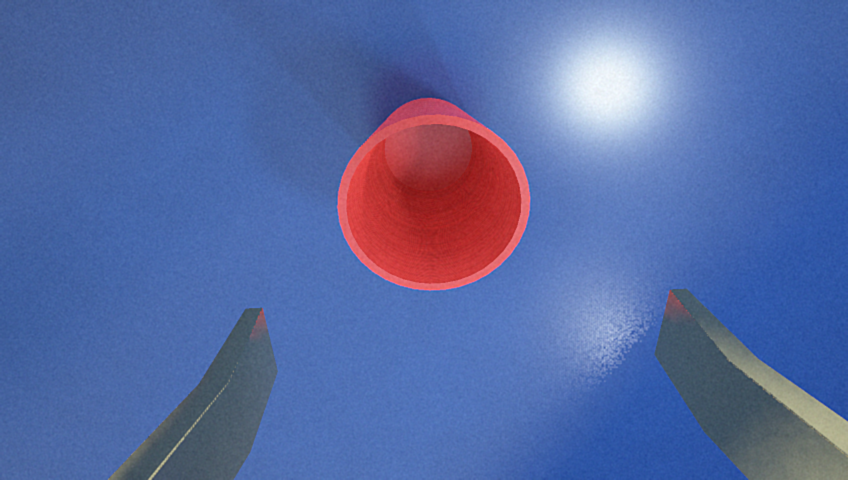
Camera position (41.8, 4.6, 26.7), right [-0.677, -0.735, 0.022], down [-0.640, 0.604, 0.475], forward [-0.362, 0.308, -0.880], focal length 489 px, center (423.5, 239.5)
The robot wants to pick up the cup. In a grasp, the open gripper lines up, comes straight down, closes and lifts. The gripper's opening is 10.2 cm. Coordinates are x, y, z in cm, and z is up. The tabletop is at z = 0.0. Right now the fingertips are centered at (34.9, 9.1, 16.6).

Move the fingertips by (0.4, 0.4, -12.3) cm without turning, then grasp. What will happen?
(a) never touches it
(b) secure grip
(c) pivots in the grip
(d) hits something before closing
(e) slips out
b

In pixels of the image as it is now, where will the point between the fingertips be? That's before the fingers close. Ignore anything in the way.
(430, 168)

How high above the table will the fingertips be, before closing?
4.3 cm
